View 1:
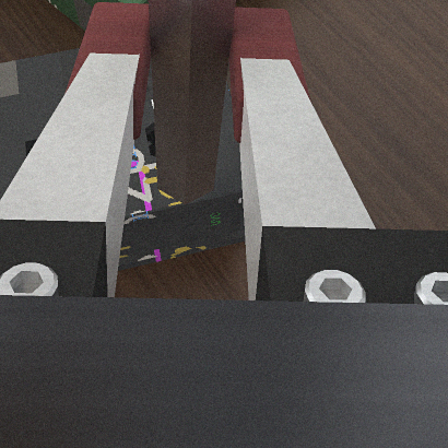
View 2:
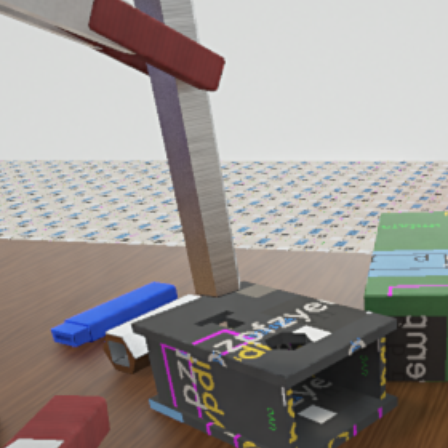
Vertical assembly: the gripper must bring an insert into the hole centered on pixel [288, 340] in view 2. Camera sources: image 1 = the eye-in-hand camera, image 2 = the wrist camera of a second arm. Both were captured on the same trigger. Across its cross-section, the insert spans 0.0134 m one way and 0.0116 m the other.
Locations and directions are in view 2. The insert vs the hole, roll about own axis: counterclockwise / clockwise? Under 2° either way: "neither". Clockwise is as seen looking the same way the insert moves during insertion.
Clockwise
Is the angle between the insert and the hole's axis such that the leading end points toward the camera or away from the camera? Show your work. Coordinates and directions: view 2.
If it were straight, the insert would be seen about 72° from end-on
It's seen about 68° from end-on
Its rear end leans 72 - 68 = 4° toward the camera, so its leading end points away from the camera
Answer: Away
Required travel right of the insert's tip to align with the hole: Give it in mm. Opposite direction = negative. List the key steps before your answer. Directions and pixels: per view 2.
Leading end at x=218, y=289, hole at x=288, y=340
Gap along the axis ≈ 23.0 mm
Pushed straight in, it lands at x=231, y=366
Its miss has a component of 59.8 px left
Scale that way ≈ 3.37 px/mm
Offset = 59.8 / 3.37 = 17.7 mm
Answer: 17.7
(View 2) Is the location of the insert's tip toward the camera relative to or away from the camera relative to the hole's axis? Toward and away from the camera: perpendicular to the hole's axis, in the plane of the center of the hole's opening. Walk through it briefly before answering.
View 2: leading end at x=218, y=289, hole at x=288, y=340
View 1: leading end at x=186, y=175, hole at x=173, y=136
Let g be the gap along the axis, d the offset away from view 2's camera, and s the offset to the right in view 2
s ≈ -17.7 mm
In view 2 it looks 15.3 mm out along the axis: 0.92 g + 0.39 d + 0.02 s = 15.3
In view 1 it looks 1.7 mm across the axis (right is positive): -0.82 d + 0.57 s = 1.7
Solving: g = 23.1 mm, d = -14.4 mm
Answer: Toward
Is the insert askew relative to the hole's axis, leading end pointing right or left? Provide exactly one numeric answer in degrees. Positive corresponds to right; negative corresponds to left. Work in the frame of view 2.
1
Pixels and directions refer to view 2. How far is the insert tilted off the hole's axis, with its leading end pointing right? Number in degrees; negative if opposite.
1
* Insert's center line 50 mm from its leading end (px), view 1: x=190, y=46
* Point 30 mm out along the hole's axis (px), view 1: x=166, y=69
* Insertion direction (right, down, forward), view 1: [0.00, 0.58, 0.81]
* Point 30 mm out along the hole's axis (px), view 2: x=277, y=242
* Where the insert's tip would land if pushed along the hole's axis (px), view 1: x=189, y=219
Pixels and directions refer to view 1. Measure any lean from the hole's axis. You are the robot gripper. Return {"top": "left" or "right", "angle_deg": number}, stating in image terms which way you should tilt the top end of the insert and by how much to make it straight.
{"top": "left", "angle_deg": 3}
